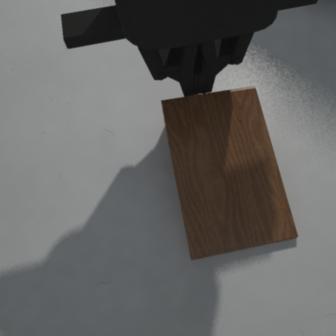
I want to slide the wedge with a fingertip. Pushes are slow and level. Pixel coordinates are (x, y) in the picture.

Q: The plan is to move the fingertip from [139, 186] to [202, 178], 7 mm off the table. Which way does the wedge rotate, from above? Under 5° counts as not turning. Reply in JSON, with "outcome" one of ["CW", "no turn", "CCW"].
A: {"outcome": "CCW"}
